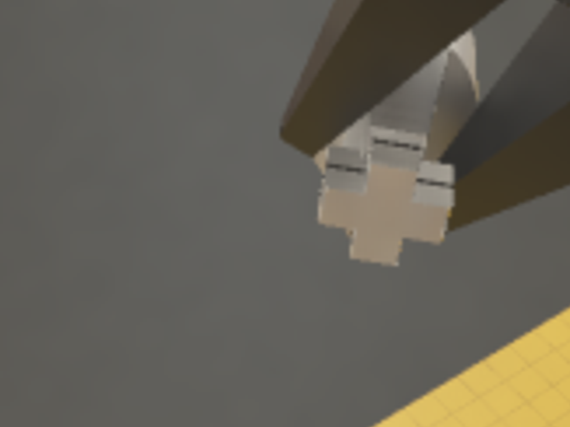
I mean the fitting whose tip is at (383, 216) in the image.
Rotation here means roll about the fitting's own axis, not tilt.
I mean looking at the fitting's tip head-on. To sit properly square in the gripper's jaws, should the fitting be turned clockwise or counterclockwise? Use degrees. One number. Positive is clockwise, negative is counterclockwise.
26
